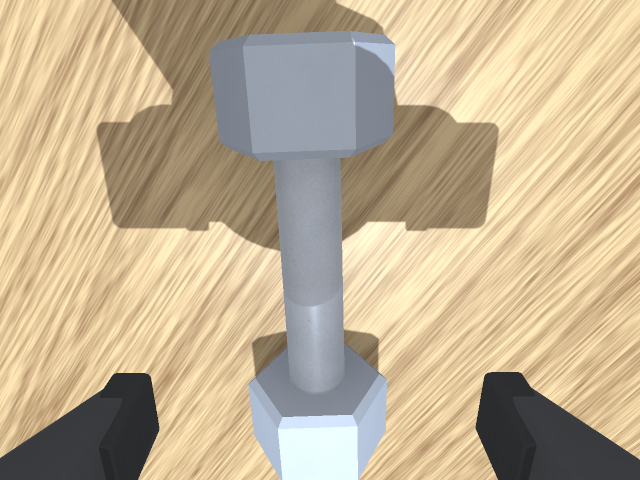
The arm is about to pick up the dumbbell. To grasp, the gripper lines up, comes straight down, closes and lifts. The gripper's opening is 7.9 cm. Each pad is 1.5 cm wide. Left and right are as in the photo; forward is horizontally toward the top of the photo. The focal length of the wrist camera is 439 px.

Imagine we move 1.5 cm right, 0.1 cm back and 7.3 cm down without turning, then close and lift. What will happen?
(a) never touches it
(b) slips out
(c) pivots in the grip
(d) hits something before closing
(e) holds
e
